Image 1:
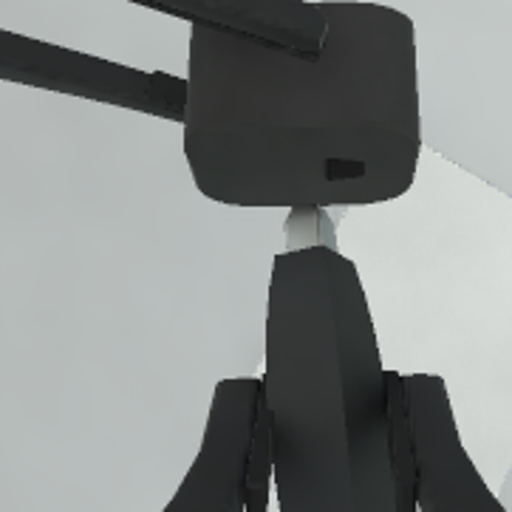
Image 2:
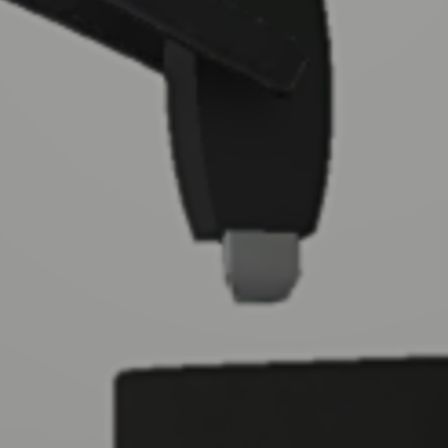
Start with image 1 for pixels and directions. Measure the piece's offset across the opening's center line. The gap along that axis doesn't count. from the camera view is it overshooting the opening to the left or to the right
to the left
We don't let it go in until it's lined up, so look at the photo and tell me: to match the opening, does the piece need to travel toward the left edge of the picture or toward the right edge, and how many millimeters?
Toward the right edge, 4.3 mm
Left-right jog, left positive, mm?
-4.3 mm
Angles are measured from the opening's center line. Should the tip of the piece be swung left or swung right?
It should be swung right.
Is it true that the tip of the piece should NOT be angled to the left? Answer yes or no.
yes
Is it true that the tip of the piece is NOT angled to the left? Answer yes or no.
no
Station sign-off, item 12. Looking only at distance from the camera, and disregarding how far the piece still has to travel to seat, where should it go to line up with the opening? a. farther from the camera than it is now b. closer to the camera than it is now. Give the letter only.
a
